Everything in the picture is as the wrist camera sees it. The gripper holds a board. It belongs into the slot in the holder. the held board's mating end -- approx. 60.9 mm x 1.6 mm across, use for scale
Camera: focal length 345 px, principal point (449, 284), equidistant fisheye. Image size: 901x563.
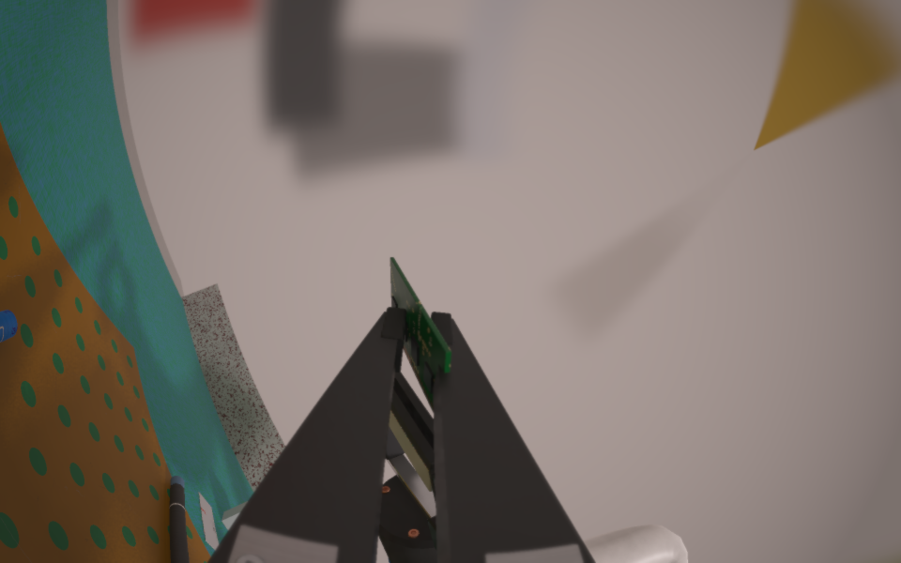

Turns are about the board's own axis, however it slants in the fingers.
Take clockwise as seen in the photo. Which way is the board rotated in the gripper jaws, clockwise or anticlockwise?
Anticlockwise
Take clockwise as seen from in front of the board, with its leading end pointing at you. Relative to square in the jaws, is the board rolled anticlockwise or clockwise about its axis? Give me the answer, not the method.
Clockwise
